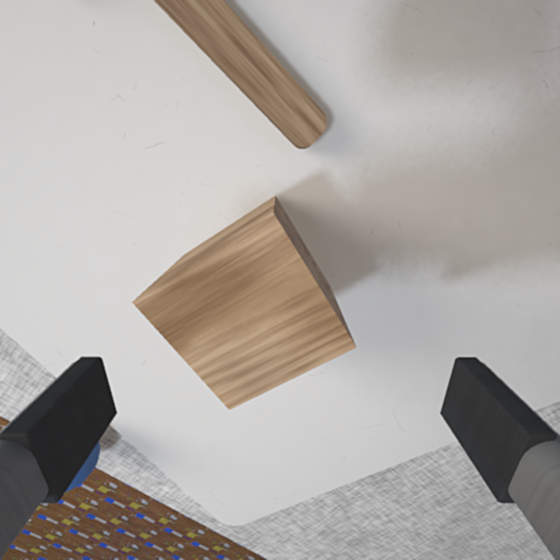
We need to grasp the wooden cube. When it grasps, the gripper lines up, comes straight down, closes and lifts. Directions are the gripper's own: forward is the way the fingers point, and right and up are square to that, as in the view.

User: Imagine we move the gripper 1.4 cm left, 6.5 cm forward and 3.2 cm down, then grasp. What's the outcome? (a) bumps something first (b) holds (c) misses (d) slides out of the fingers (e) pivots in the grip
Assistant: d

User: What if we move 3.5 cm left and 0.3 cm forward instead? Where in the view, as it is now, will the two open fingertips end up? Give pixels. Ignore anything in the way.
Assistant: (9, 379) and (335, 379)

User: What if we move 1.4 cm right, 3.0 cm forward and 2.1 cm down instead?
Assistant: (191, 374) and (431, 374)
